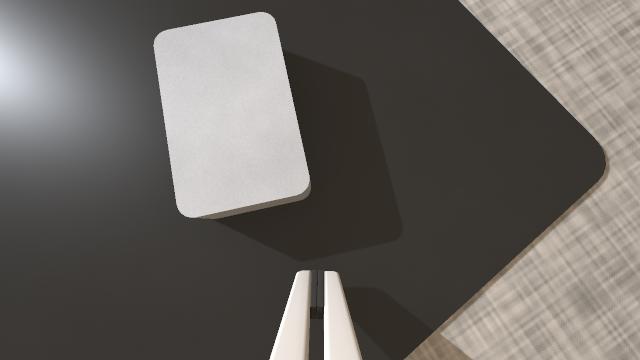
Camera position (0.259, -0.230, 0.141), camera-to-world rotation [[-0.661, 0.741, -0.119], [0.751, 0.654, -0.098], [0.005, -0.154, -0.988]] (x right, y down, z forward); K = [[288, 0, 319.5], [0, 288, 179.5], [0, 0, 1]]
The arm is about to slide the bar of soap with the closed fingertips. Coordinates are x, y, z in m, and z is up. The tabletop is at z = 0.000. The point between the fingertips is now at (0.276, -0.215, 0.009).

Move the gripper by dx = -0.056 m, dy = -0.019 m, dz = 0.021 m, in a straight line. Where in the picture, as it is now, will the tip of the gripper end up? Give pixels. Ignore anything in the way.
(375, 141)

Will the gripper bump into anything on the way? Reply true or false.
false
